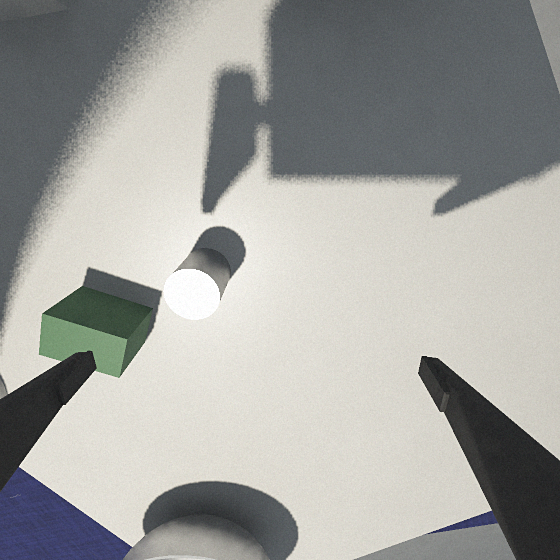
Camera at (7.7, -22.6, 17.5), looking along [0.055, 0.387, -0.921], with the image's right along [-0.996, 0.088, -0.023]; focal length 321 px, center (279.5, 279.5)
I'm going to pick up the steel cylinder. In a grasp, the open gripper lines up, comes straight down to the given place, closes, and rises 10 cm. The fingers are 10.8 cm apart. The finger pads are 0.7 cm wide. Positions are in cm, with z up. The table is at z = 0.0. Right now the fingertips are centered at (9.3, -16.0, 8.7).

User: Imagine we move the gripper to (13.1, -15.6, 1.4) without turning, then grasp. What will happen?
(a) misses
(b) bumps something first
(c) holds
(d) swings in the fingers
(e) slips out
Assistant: c
